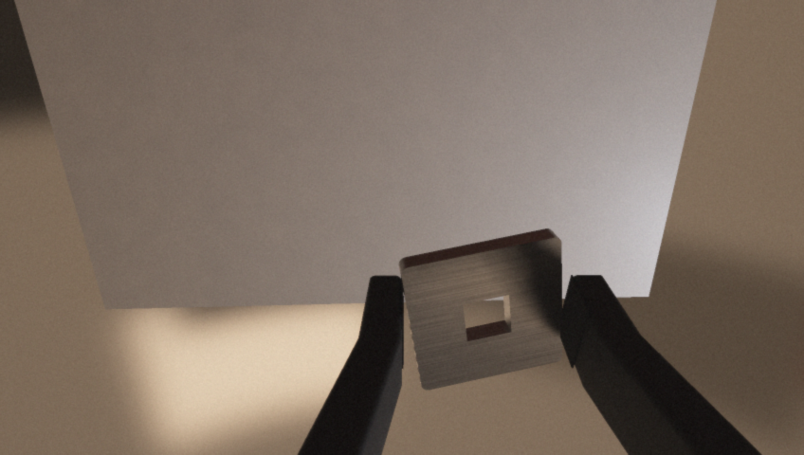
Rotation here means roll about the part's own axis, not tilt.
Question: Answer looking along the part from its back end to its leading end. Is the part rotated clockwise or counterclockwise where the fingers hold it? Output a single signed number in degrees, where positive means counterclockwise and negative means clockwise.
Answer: +9
